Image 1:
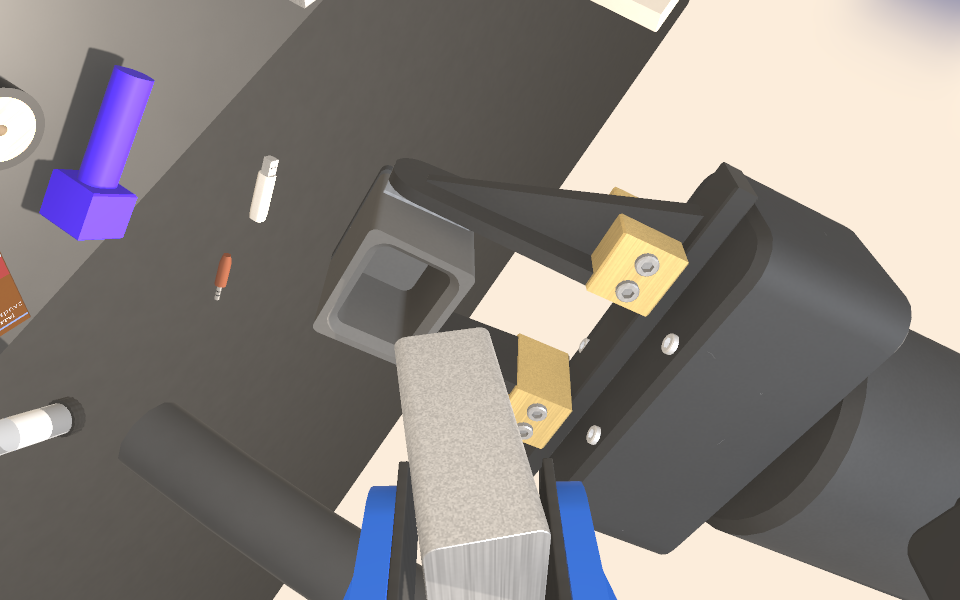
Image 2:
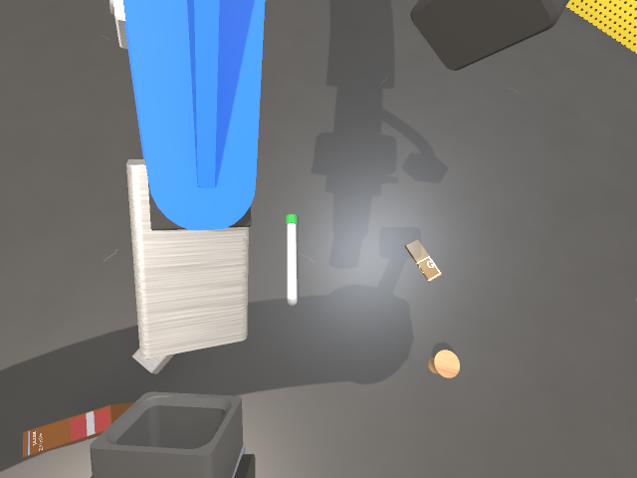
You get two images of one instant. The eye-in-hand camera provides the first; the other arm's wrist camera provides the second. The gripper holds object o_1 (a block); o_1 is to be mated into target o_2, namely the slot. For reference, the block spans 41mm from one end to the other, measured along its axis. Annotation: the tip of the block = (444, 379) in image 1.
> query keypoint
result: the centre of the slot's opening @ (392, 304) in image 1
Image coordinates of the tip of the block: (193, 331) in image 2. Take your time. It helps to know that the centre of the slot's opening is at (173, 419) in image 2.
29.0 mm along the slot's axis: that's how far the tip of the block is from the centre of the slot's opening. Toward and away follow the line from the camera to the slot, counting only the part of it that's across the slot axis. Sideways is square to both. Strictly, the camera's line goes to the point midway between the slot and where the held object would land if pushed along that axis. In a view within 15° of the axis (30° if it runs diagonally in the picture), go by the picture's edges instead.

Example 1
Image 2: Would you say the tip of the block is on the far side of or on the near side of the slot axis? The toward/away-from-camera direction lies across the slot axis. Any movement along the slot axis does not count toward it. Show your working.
Image 2: tip at (193, 331), slot at (173, 419)
Image 1: tip at (444, 379), slot at (392, 304)
Let g be the gap along the axis, d the offset away from image 2's camera, and s the offset to the right in image 2
s ≈ 5.8 mm
In image 2 it looks 18.3 mm out along the axis: 0.85 g + 0.52 d - 0.02 s = 18.3
In image 1 it looks 11.3 mm across the axis (right is positive): -0.99 d - 0.12 s = 11.3
Solving: g = 29.1 mm, d = -12.1 mm
=> near side
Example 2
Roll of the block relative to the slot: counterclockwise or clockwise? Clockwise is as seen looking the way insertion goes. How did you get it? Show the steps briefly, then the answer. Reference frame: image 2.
Across its tip, its midline runs from (140, 340) to (240, 323)
Matched to the slot, that would run from (148, 326) to (239, 336)
So it's rolled about 32° counterclockwise
=> counterclockwise
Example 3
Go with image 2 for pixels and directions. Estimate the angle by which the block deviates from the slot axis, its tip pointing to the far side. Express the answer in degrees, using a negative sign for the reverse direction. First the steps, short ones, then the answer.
Tip at (193, 331)
20 mm back along its center line: (191, 254)
If it were straight, that would be at (189, 251)
The difference has a component of 2.0 px to the near side
At about 0.62 px/mm, that's 2.0 / 0.62 = 3.2 mm
Its tail end leans asin(3.2 / 20) = 9° that way, so its tip points to the far side
=> +9
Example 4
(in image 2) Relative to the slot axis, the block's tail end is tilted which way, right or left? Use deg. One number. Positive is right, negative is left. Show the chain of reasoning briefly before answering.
Tip at (193, 331)
20 mm back along its center line: (191, 254)
If it were straight, that would be at (189, 251)
The difference has a component of 0.9 px right
At about 4.53 px/mm, that's 0.9 / 4.53 = 0.2 mm
Its tail end leans asin(0.2 / 20) = 1° that way, so its tip points left
=> +1
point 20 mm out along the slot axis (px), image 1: (383, 366)
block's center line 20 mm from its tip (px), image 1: (462, 467)
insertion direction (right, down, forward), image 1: [-0.02, -0.62, 0.79]
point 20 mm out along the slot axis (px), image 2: (170, 350)
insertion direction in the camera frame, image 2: [0.00, 0.99, 0.11]
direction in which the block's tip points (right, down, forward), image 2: [-0.07, 0.97, 0.25]
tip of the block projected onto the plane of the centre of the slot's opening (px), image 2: (198, 440)
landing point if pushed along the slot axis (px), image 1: (447, 285)
